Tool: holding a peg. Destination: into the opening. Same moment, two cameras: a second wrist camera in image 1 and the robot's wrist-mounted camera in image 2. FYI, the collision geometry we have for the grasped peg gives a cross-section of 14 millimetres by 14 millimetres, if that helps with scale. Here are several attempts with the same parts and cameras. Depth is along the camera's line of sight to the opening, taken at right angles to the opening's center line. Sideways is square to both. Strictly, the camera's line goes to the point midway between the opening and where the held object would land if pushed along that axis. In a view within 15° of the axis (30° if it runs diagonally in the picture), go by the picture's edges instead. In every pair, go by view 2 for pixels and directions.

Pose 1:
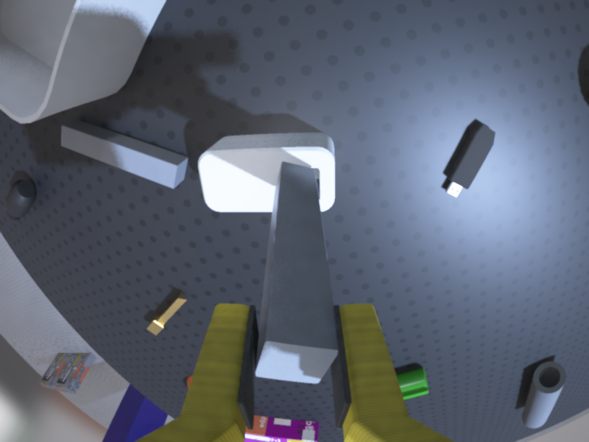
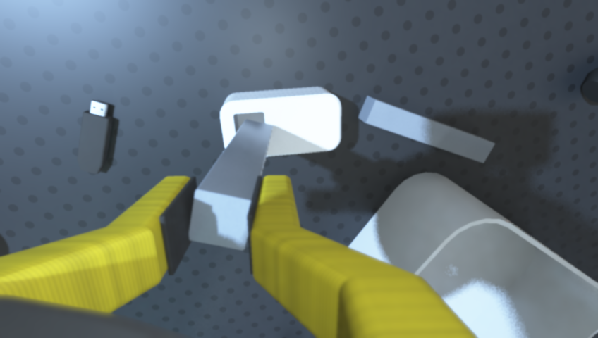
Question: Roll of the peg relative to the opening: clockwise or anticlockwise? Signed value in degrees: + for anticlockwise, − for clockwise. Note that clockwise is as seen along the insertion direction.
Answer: -17

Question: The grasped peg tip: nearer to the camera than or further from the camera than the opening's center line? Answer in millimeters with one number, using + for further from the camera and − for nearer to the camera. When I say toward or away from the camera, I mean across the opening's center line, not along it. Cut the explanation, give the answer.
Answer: 3.1

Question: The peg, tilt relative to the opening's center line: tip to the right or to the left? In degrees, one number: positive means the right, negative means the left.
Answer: 6

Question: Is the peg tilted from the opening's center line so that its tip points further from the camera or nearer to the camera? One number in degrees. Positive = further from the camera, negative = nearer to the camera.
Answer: 2

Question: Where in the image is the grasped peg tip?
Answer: (256, 135)

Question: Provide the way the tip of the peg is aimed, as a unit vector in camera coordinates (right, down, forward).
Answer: [-0.02, -0.33, 0.94]

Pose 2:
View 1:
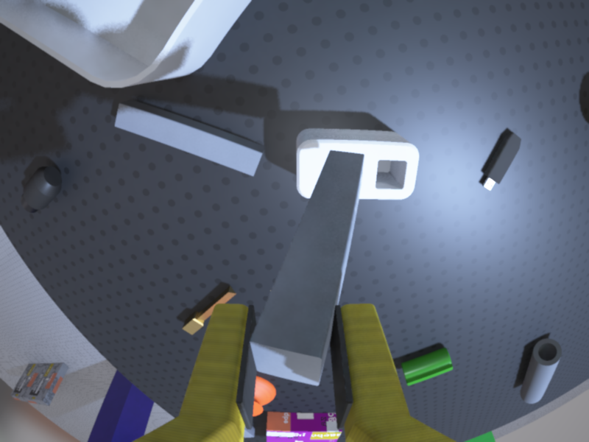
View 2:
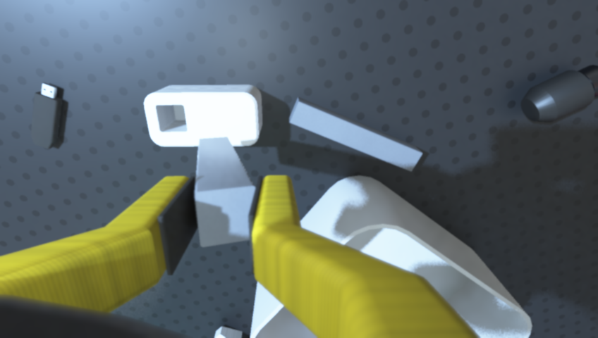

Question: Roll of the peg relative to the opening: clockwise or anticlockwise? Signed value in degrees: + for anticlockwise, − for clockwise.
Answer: 0

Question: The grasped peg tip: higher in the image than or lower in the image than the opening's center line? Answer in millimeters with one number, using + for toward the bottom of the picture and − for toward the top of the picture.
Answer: 10.8

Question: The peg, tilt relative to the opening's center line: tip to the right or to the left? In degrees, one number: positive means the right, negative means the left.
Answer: -15

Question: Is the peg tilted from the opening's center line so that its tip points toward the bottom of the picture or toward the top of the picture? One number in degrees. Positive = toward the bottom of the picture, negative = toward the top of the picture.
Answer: 9

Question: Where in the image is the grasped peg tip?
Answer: (214, 151)

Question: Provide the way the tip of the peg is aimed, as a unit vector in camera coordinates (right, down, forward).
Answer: [-0.28, -0.23, 0.93]

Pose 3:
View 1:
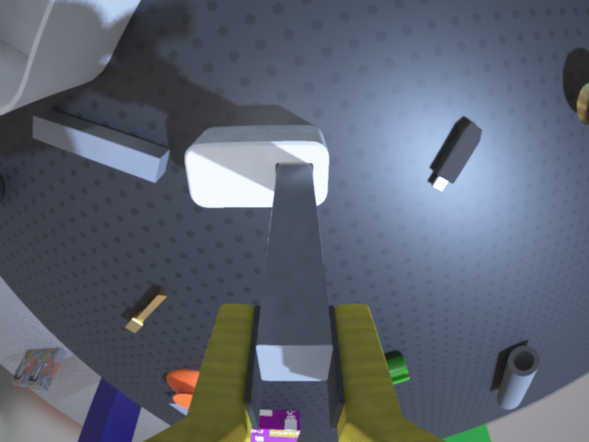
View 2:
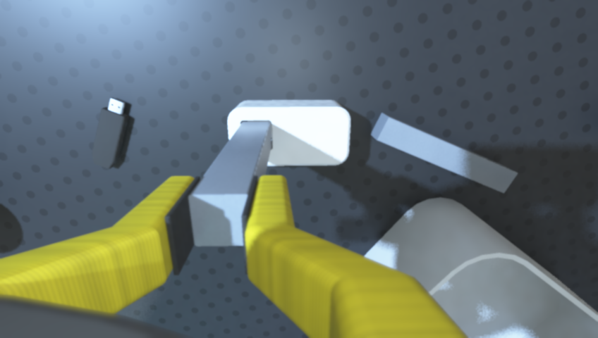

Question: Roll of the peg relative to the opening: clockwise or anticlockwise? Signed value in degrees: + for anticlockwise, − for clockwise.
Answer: 0

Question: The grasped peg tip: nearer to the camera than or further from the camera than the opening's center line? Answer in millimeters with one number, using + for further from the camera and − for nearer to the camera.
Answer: 0.0

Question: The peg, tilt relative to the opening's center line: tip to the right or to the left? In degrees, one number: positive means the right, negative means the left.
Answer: 0

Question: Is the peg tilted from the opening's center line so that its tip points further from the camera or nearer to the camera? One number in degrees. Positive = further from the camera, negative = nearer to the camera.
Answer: 0

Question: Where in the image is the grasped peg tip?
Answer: (256, 135)

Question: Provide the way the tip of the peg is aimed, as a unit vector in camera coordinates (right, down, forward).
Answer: [-0.02, -0.33, 0.94]

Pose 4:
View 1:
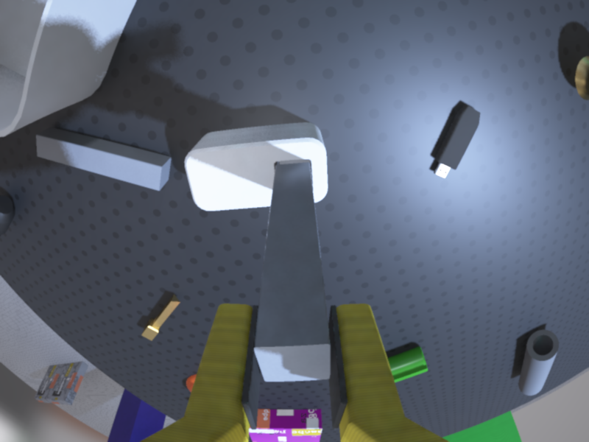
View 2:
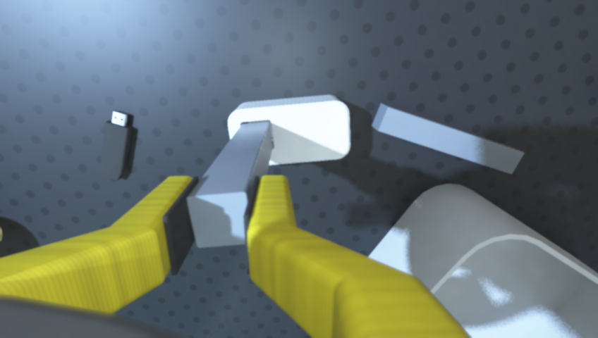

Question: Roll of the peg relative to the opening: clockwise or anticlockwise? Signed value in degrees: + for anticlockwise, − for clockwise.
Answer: 0

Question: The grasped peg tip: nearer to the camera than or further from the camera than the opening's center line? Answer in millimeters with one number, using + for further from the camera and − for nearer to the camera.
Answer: 0.0

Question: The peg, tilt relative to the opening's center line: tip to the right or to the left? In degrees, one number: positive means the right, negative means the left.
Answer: 0

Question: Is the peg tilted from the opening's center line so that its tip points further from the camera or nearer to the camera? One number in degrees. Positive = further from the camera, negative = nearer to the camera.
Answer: 0

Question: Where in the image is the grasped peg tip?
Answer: (257, 136)

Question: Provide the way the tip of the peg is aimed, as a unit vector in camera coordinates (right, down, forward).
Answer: [-0.02, -0.33, 0.94]
